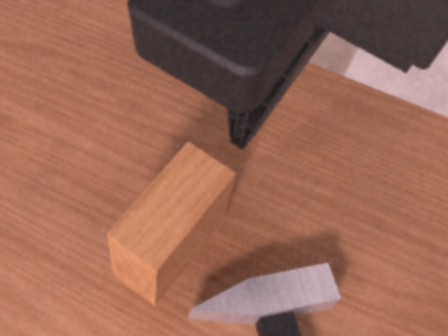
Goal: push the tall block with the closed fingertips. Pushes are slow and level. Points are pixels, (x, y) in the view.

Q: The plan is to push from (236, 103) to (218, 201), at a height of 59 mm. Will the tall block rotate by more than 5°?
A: Yes.

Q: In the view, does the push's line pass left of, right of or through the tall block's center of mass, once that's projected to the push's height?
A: Right of it

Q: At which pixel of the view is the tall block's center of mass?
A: (170, 227)

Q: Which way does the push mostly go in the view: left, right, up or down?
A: down
